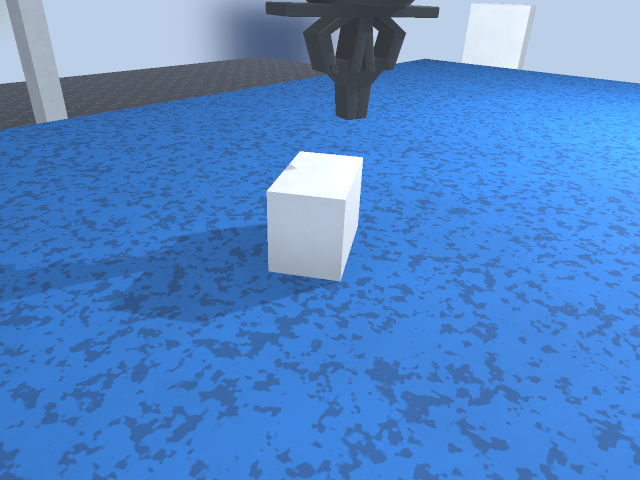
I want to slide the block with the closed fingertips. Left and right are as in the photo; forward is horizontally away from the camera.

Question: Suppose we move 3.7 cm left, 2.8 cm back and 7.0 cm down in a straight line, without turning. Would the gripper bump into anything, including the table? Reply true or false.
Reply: true
